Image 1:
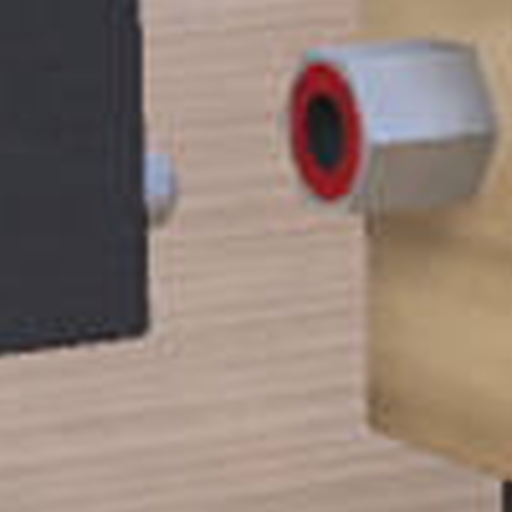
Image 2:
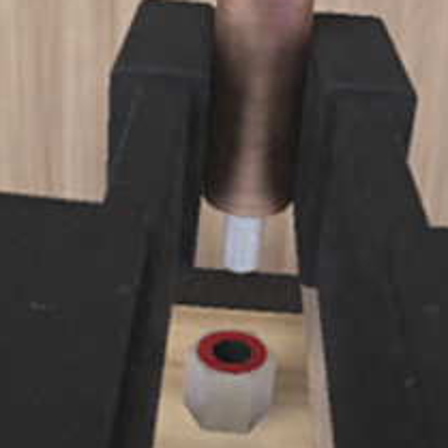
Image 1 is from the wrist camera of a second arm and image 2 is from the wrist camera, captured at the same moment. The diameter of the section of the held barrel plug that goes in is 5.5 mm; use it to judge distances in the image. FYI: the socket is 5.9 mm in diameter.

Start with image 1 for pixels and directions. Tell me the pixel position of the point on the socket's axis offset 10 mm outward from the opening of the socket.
(202,144)

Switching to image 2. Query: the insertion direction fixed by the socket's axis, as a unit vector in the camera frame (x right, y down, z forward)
[-0.08, 0.95, 0.29]

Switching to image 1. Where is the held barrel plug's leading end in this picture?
(163,188)

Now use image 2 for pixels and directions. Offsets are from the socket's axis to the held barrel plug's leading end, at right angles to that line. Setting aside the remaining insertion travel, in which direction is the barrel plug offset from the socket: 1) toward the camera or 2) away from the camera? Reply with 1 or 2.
2

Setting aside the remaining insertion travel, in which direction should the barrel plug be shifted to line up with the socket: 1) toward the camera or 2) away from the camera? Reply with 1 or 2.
1

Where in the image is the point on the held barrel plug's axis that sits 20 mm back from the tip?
(253,133)

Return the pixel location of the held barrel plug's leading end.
(240,264)

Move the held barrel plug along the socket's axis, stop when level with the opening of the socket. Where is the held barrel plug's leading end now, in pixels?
(232,340)

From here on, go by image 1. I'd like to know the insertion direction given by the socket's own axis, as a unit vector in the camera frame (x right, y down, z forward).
[0.84, -0.16, 0.53]

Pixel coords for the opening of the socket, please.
(324,132)

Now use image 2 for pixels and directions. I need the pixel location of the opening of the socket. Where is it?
(232,351)

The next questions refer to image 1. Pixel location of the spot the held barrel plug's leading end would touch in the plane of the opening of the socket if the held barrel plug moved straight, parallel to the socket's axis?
(324,170)

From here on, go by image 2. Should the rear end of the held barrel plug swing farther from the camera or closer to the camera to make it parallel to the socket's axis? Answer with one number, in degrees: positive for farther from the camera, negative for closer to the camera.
0

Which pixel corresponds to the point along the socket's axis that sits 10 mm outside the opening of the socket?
(237,295)

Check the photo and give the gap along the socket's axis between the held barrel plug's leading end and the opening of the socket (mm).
13.2
